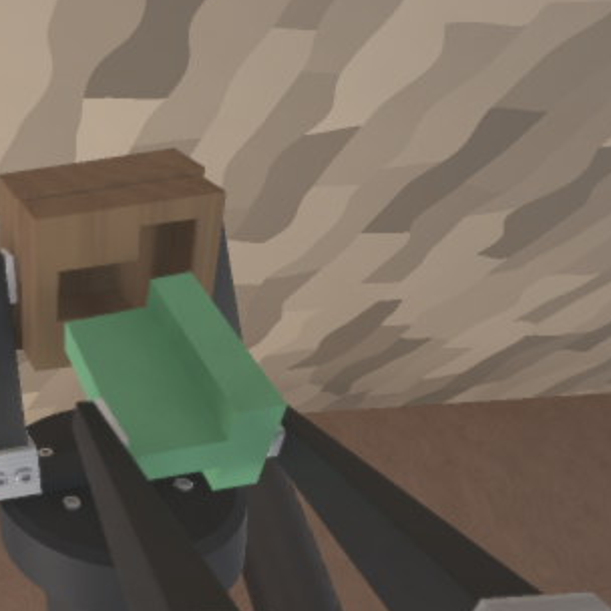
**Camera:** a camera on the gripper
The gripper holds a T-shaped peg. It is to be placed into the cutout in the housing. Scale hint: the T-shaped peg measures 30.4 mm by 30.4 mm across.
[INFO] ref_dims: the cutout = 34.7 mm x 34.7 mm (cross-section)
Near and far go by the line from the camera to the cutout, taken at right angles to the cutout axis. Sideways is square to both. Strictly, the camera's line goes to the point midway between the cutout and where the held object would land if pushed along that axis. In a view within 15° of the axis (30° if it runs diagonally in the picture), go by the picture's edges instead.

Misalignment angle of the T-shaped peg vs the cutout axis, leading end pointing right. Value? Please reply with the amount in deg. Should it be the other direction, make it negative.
7
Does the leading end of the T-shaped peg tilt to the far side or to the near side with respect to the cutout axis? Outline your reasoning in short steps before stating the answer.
If it were straight, the T-shaped peg would be seen about 41° from end-on
It's seen about 53° from end-on
Its rear end leans 53 - 41 = 12° to the far side, so its leading end points to the near side
=> near side
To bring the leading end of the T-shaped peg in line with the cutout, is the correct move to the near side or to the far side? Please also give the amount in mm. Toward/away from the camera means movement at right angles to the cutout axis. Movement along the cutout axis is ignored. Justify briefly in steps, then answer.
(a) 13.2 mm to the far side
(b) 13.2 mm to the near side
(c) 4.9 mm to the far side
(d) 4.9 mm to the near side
Leading end at (123, 325), cutout at (124, 287)
Gap along the axis ≈ 6.1 mm
Pushed straight in, it lands at (113, 312)
Its miss has a component of 14.7 px to the far side
Scale that way ≈ 3.01 px/mm
Offset = 14.7 / 3.01 = 4.9 mm
=> d
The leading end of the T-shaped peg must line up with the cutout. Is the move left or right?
right
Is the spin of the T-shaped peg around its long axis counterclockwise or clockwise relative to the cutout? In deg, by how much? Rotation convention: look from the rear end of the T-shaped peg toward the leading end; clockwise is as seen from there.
counterclockwise, 4°
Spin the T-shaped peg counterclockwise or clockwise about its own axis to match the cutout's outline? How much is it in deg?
clockwise, 4°
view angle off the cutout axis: 39°
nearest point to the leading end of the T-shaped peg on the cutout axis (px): (134, 299)
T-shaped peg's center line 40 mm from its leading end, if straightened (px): (205, 428)
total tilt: 13°
